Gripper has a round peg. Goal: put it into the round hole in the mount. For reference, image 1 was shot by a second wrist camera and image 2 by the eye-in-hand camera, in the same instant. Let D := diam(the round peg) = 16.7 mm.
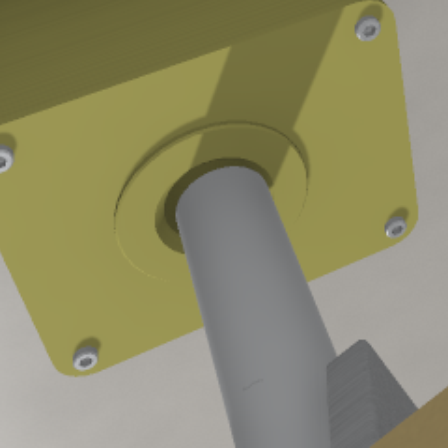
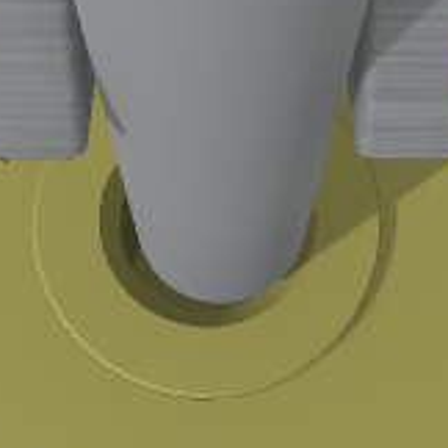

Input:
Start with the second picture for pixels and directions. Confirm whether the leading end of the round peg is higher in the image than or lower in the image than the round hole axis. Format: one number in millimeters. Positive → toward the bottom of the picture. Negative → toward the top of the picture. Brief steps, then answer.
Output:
Tip at (221, 219), round hole at (207, 218)
Gap along the axis ≈ 0.3 mm
Pushed straight in, it lands at (221, 219)
Its miss has a component of 1.6 px toward the bottom of the picture
Scale that way ≈ 9.87 px/mm
Offset = 1.6 / 9.87 = 0.2 mm
So: 0.2

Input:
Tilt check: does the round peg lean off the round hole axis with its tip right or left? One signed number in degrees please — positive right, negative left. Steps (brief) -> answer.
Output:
Tip at (221, 219)
50 mm back along its center line: (221, 32)
If it were straight, that would be at (235, 32)
The difference has a component of 14.3 px left
At about 15.95 px/mm, that's 14.3 / 15.95 = 0.9 mm
Its tail end leans asin(0.9 / 50) = 1° that way, so its tip points right
So: 1

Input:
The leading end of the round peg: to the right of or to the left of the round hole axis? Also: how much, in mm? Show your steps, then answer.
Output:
Tip at (221, 219), round hole at (207, 218)
Gap along the axis ≈ 0.3 mm
Pushed straight in, it lands at (221, 219)
Its miss has a component of 13.4 px right
Scale that way ≈ 10.11 px/mm
Offset = 13.4 / 10.11 = 1.3 mm
So: right, 1.3 mm
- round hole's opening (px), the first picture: (216, 207)
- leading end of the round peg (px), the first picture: (222, 204)
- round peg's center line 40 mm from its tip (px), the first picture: (296, 424)
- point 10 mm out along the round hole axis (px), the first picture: (231, 251)
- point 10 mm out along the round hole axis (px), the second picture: (208, 192)
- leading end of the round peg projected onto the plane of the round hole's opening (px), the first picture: (222, 203)

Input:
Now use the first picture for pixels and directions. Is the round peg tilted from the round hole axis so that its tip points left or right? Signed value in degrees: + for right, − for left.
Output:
1
